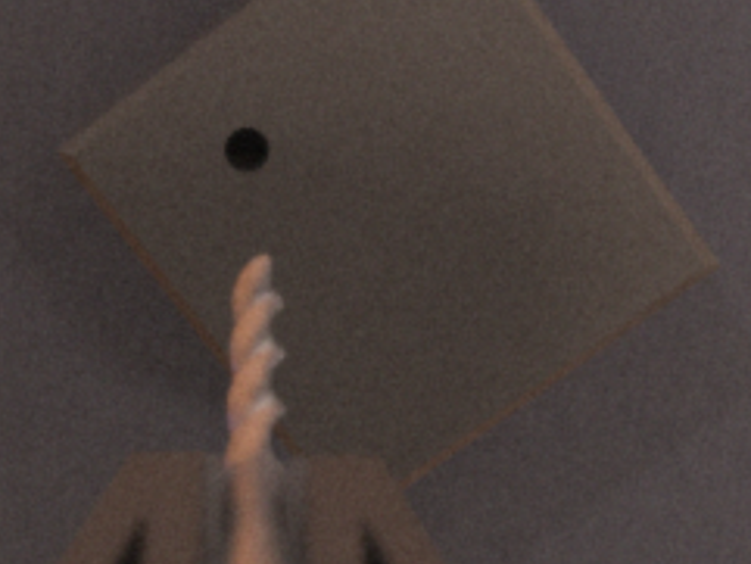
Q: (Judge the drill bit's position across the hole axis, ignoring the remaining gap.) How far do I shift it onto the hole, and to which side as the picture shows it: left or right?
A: 1.3 mm to the left

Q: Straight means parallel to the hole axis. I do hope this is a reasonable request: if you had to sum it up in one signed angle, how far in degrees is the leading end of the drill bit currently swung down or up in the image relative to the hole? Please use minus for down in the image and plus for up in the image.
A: +9°

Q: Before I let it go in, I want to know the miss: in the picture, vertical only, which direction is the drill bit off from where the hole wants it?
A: Down

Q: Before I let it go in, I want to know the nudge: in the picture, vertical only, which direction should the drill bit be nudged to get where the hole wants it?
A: Up

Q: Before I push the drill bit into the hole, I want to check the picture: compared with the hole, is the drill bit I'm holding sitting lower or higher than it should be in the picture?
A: lower
